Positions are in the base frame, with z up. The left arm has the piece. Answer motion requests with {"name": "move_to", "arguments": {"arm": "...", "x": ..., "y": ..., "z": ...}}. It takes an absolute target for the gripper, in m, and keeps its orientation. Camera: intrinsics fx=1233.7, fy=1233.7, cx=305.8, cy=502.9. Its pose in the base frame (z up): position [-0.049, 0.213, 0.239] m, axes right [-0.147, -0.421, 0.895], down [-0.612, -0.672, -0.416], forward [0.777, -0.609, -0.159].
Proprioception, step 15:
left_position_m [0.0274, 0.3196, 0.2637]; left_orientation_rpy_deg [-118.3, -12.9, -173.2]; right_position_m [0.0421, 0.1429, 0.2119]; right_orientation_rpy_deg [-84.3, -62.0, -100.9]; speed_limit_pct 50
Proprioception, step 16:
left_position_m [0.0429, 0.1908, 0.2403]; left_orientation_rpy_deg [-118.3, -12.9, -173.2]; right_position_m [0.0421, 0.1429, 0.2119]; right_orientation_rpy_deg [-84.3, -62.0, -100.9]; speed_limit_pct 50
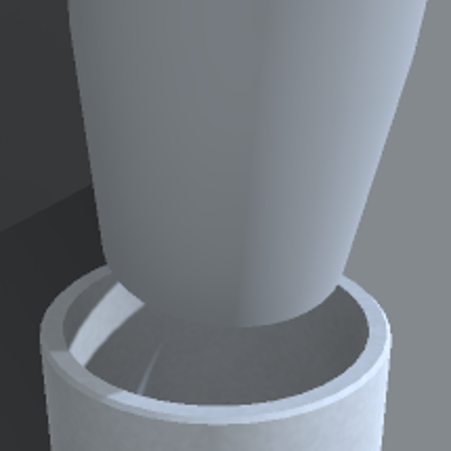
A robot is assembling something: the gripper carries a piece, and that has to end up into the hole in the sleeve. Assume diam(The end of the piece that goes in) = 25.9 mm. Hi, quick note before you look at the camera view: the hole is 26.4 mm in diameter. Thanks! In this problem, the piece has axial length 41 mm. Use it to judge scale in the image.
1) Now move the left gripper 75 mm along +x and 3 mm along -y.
{"name": "move_to", "arguments": {"arm": "left", "x": 0.1179, "y": 0.1878, "z": 0.2403}}

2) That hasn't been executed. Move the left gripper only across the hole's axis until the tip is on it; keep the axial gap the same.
{"name": "move_to", "arguments": {"arm": "left", "x": 0.0377, "y": 0.1913, "z": 0.2393}}

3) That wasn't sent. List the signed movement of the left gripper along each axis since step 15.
[0.0155, -0.1288, -0.0234]
